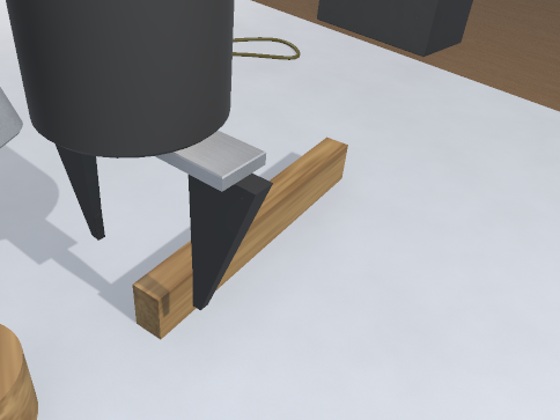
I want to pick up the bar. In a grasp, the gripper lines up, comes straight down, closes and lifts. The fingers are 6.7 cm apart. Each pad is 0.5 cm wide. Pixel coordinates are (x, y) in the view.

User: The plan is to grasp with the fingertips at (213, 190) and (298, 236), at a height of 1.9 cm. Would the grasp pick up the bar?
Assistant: Yes
